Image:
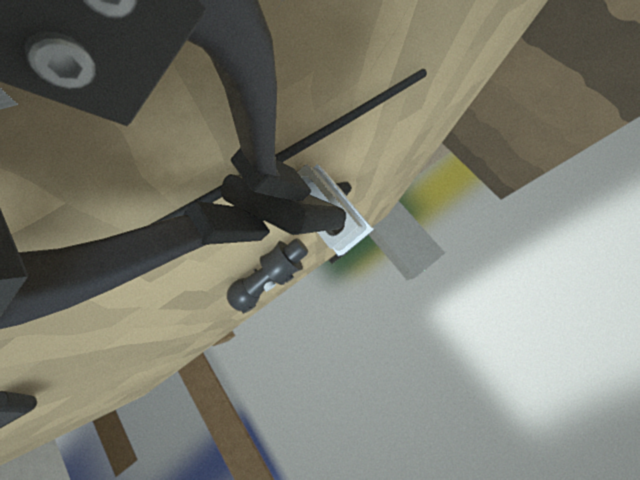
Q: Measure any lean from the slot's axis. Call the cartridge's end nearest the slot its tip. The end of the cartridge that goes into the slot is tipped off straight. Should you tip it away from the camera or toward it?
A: away

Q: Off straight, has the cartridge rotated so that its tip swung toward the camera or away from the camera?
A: Toward the camera

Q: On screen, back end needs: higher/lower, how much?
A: Higher, 6°

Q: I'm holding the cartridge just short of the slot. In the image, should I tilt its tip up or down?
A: Down

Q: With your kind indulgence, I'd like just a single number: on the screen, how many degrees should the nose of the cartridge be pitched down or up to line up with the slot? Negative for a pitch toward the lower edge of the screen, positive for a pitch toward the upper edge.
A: -6°

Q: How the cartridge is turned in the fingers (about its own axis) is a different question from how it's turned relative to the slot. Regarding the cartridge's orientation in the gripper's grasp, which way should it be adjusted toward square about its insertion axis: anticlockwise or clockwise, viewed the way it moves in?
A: Clockwise

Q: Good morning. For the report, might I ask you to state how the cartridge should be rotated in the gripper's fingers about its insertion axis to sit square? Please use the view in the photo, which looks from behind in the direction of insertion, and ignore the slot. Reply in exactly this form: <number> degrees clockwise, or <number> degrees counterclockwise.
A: 26 degrees clockwise

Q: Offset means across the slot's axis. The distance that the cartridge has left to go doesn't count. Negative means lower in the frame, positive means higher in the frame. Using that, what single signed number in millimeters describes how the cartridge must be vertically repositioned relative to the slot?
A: +1.8 mm

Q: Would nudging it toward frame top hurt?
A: No

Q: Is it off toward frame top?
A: No

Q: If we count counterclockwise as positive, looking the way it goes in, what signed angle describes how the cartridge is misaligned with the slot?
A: 26°

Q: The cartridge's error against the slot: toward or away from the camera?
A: Toward

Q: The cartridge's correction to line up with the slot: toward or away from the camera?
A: Away
